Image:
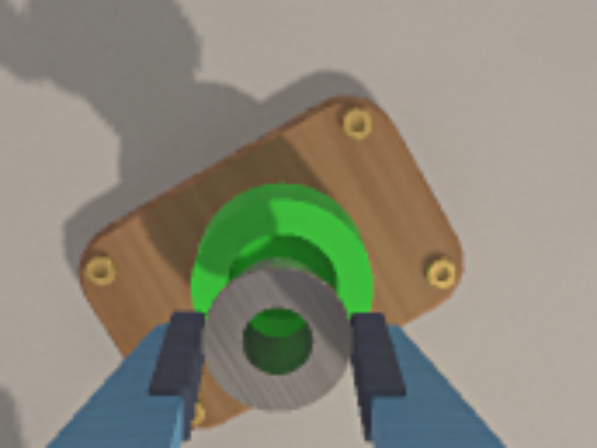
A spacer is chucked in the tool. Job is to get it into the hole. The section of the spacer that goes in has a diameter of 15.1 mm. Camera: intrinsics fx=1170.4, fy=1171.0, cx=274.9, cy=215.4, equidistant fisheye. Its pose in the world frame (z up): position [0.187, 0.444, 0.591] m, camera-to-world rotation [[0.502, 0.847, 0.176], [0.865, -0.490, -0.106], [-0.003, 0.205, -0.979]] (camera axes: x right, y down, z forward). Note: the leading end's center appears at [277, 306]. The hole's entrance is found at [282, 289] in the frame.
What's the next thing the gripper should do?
It's lined up and straight, so push it straight in.
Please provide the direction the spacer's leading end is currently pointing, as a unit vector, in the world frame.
[0.00, 0.00, -1.00]
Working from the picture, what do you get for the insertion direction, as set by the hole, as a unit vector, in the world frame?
[0.00, 0.00, -1.00]
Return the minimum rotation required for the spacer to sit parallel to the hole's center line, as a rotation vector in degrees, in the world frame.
[0, 0, 0]
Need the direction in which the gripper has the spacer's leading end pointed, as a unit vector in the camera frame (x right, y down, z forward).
[0.00, -0.20, 0.98]
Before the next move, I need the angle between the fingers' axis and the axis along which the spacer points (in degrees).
0
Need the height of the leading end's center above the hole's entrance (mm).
11.3
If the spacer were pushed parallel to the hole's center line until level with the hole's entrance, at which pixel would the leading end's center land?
[277, 286]
